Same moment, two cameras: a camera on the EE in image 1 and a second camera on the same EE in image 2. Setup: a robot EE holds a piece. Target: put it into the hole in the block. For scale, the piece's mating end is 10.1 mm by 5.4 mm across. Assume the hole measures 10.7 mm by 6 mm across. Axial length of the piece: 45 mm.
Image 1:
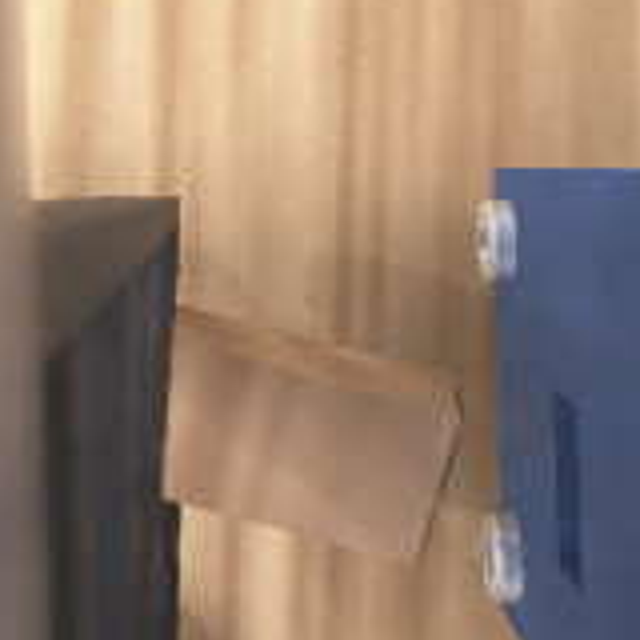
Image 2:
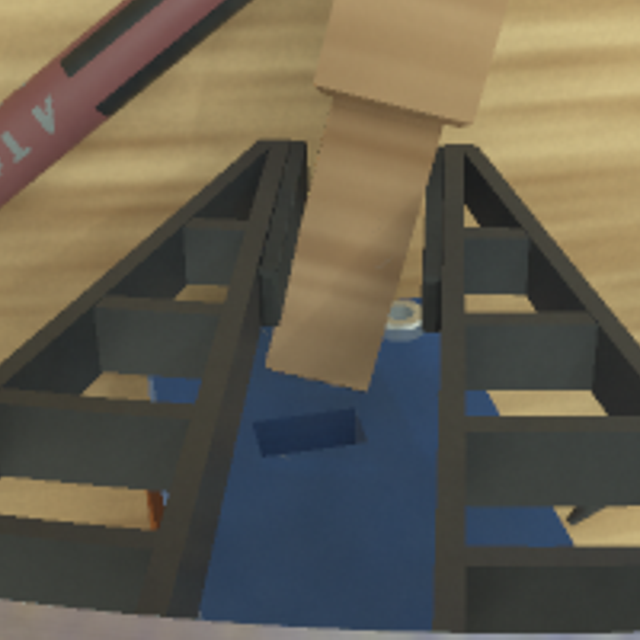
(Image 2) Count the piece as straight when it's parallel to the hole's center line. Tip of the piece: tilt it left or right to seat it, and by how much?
Right by 14.1°
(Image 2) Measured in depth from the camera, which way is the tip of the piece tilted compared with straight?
Toward the camera
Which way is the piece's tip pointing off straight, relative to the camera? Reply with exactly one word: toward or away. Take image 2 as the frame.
toward
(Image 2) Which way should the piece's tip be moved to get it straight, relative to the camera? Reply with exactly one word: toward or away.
away
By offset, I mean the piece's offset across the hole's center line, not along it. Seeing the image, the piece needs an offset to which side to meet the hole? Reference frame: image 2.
The left
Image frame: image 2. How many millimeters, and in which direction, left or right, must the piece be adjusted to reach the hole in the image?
1.0 mm, left
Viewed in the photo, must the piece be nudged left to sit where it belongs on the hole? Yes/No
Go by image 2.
Yes
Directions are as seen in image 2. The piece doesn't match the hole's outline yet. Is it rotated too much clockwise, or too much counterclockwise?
It's rotated too much clockwise.
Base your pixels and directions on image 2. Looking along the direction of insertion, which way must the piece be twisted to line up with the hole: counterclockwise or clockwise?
counterclockwise
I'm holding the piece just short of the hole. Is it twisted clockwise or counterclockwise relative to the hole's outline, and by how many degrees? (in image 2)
Clockwise, 17.3 degrees.
